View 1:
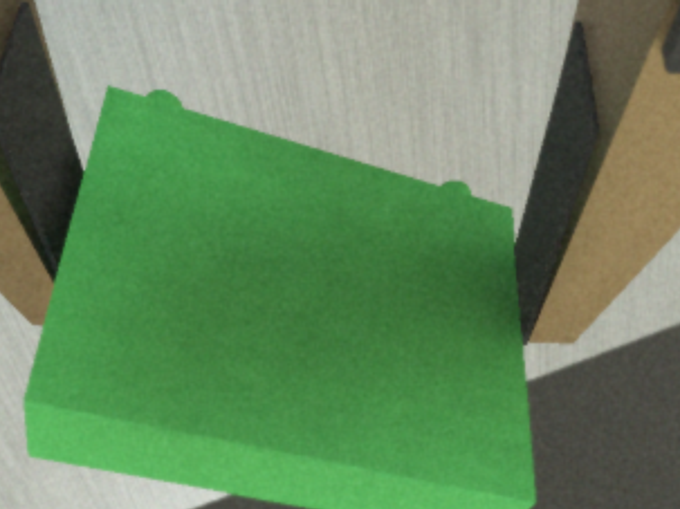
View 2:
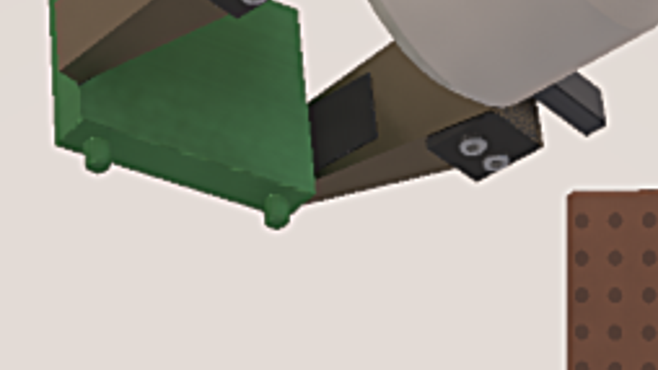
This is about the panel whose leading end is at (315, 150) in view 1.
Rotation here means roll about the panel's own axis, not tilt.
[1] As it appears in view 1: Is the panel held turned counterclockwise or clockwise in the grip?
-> clockwise

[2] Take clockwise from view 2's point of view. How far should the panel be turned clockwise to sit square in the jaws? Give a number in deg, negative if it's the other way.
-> 17
